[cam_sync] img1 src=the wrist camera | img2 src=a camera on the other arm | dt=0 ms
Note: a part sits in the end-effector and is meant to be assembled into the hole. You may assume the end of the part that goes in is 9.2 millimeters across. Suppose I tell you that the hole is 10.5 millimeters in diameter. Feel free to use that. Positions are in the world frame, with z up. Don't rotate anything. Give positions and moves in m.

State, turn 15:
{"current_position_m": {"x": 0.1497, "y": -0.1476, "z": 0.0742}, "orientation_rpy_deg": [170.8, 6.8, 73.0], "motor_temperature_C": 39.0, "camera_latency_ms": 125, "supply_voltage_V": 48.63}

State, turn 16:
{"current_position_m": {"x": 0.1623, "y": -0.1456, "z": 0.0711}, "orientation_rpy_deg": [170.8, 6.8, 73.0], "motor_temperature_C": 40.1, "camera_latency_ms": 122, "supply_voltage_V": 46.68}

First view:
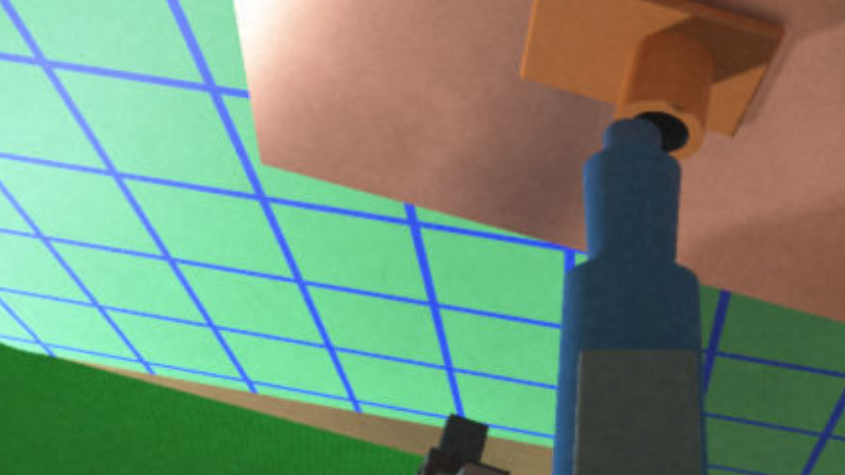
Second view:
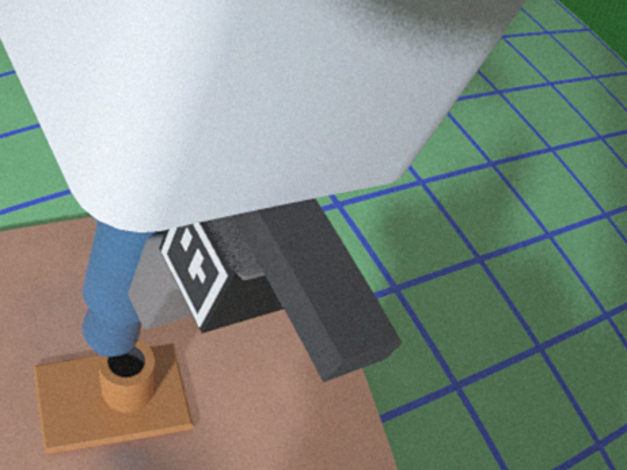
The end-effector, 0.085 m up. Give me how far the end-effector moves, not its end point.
{"x": 0.0000, "y": 0.0000, "z": 0.0850}

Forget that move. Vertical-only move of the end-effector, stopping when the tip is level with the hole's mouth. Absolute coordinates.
{"x": 0.1623, "y": -0.1456, "z": 0.0659}

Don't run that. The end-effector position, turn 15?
{"x": 0.1497, "y": -0.1476, "z": 0.0742}
